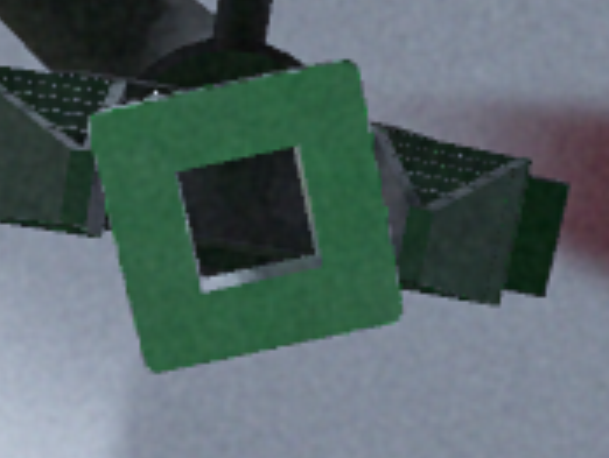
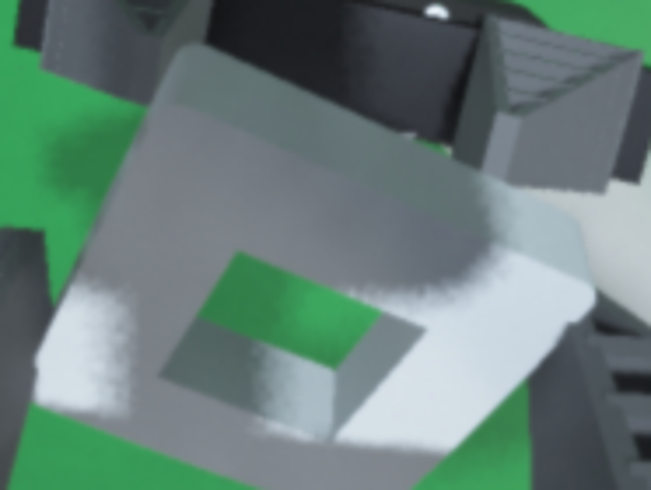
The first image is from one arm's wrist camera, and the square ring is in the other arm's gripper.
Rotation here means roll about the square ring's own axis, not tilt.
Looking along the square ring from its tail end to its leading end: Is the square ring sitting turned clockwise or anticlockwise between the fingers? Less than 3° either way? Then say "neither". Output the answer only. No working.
clockwise
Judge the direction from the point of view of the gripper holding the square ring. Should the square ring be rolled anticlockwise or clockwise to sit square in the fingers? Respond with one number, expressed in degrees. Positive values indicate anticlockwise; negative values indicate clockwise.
22
